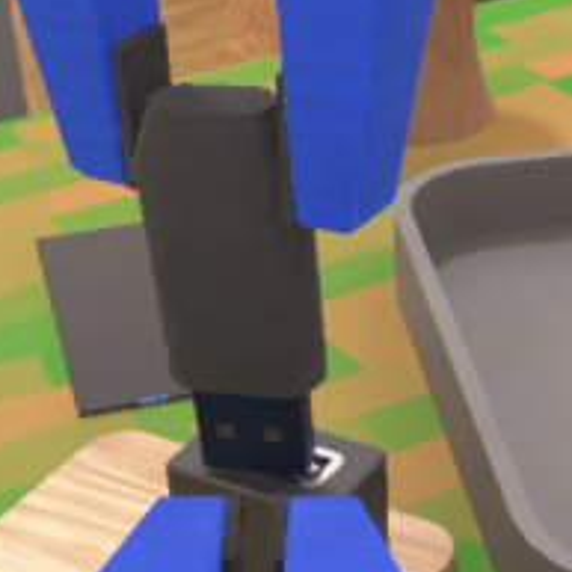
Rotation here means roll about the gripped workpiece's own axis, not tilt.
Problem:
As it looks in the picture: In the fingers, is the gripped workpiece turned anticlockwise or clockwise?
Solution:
Anticlockwise
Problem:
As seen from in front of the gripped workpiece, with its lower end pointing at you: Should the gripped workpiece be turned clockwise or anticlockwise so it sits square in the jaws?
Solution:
Anticlockwise
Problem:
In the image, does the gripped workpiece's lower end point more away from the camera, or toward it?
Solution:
Away
